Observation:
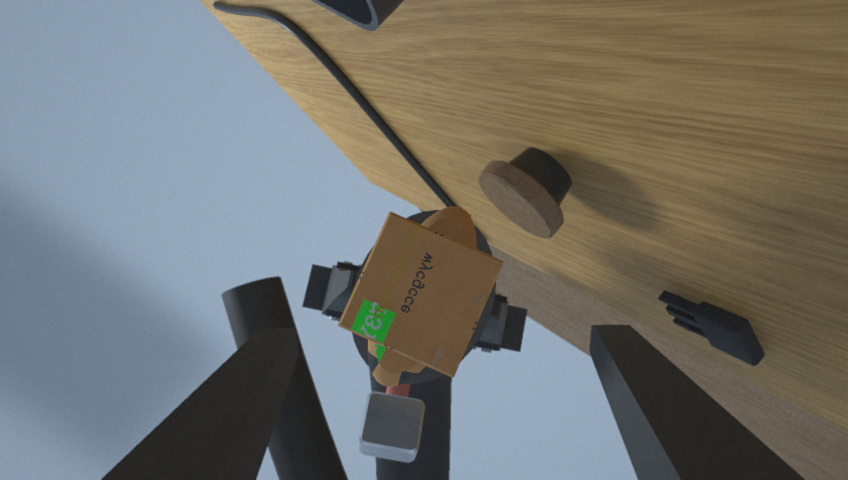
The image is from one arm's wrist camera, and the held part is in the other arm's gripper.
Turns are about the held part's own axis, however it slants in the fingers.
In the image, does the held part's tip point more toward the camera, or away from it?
Toward
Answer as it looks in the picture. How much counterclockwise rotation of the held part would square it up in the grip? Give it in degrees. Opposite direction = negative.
12
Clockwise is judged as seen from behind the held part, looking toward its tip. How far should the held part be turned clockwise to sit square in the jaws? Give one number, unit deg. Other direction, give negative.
12
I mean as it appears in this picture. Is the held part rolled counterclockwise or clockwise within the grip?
Clockwise
